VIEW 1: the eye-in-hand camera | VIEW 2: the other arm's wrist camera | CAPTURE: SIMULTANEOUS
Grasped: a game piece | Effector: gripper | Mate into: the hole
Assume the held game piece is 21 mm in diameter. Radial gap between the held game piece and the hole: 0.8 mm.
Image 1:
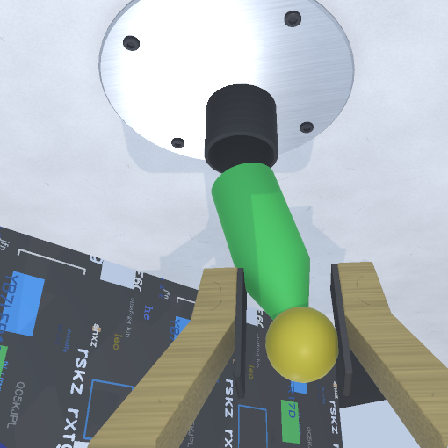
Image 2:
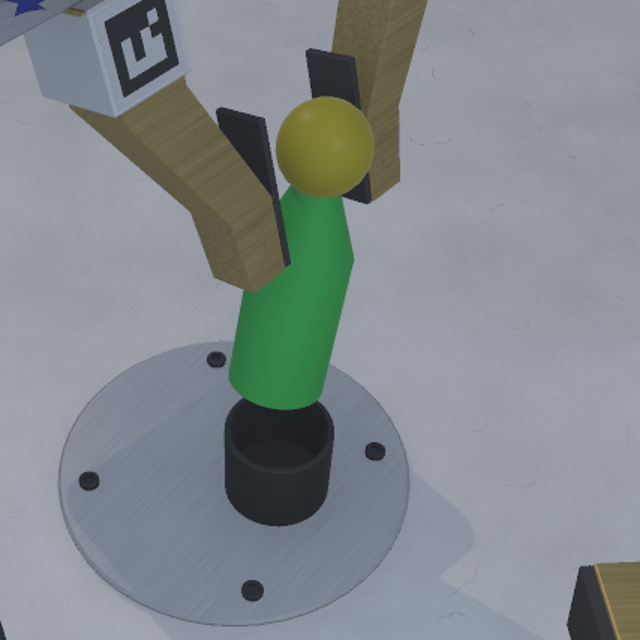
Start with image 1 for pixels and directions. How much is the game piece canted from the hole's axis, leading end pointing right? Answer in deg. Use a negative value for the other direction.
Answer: -16

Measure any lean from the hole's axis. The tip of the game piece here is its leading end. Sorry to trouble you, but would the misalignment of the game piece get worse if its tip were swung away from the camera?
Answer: Yes

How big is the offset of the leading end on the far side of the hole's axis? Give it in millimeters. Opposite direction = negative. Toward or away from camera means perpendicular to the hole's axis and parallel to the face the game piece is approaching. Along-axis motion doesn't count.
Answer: -2.6

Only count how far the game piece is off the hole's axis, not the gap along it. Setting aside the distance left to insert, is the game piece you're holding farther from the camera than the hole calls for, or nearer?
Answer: Nearer

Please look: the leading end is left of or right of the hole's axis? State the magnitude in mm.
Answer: 0.6 mm right

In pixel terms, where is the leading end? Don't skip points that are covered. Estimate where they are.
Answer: (242, 184)

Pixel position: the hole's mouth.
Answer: (241, 156)

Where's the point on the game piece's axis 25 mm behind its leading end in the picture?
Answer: (266, 248)

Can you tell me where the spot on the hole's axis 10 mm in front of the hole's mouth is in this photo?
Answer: (241, 181)

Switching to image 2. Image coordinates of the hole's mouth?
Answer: (279, 428)

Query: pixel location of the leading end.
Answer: (275, 382)

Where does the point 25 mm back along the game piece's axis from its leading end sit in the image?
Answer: (296, 284)

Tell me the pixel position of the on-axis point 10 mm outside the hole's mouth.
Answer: (281, 400)

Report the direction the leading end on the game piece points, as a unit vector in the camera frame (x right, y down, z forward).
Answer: [-0.13, 0.79, 0.60]

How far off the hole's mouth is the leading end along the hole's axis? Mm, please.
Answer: 13.1 mm

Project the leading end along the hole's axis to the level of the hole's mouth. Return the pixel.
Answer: (273, 420)

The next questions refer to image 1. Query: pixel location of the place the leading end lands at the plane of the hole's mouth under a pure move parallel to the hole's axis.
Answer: (242, 151)

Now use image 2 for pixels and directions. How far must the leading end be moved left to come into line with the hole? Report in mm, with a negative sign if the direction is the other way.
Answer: -1.5

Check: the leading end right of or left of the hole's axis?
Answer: Left
